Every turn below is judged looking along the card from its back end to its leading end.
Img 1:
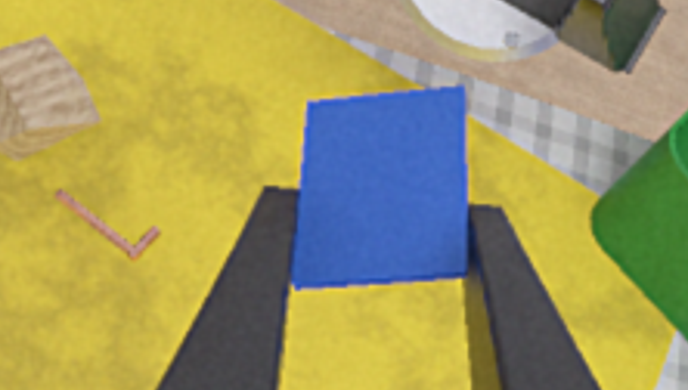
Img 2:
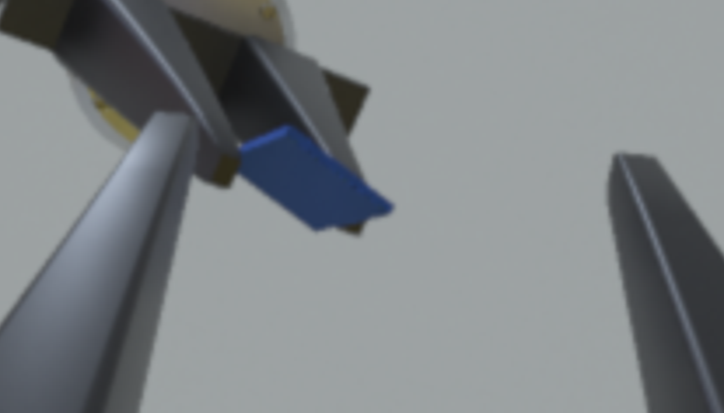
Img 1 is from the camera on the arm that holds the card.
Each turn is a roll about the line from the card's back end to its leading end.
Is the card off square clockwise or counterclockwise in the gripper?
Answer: Counterclockwise
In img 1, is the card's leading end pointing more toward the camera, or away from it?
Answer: Away
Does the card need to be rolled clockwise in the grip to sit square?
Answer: Yes
